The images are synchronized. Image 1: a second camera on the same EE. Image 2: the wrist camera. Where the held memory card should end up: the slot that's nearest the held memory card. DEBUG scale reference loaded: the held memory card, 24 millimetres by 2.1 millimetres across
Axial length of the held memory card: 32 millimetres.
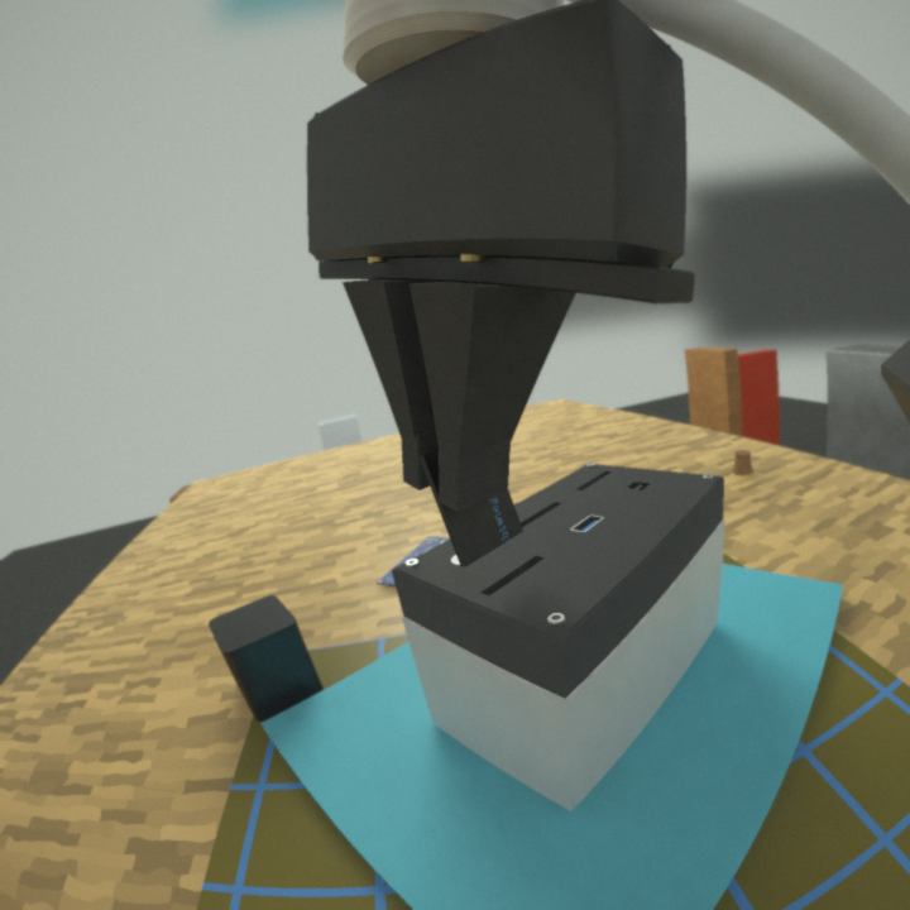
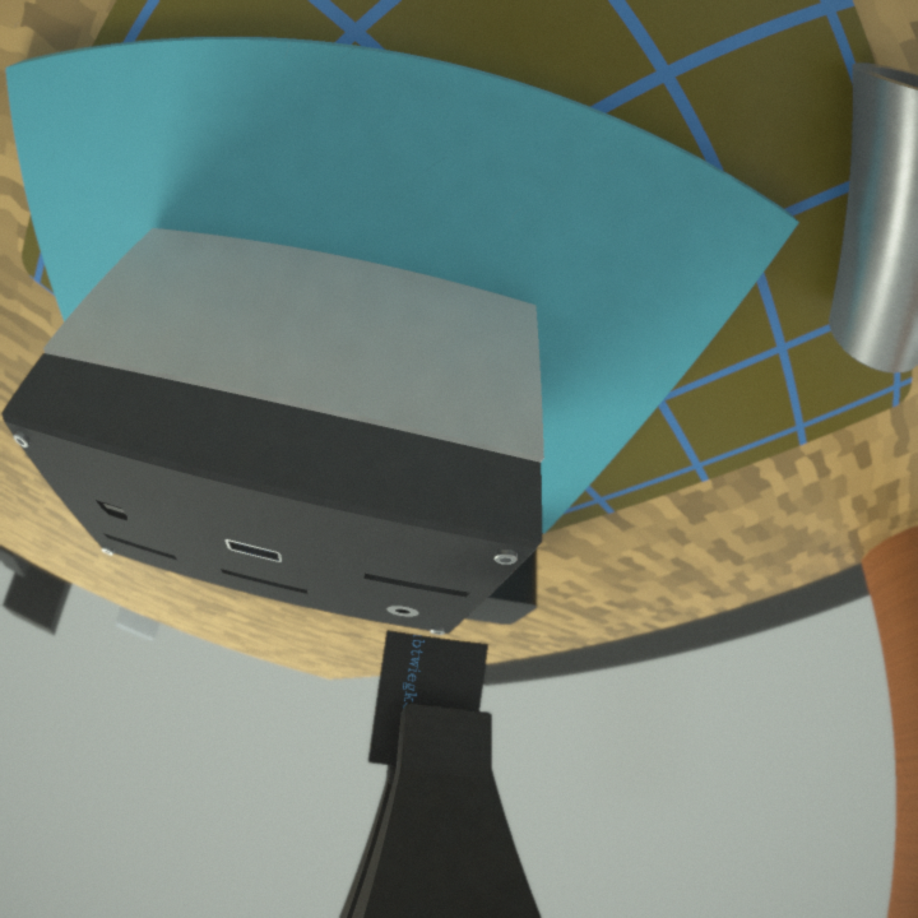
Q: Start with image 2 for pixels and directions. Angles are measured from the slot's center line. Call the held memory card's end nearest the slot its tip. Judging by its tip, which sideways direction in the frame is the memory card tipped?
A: Right

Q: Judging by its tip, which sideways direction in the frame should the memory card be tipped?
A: Left

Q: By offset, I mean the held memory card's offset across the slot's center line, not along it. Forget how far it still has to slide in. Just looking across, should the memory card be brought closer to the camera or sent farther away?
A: closer

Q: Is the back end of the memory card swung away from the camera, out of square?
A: Yes

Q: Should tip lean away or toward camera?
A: away

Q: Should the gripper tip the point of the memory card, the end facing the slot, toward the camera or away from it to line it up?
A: Away from it

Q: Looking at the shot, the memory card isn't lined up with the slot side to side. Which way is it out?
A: Right

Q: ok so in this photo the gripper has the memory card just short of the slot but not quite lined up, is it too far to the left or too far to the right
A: too far to the right
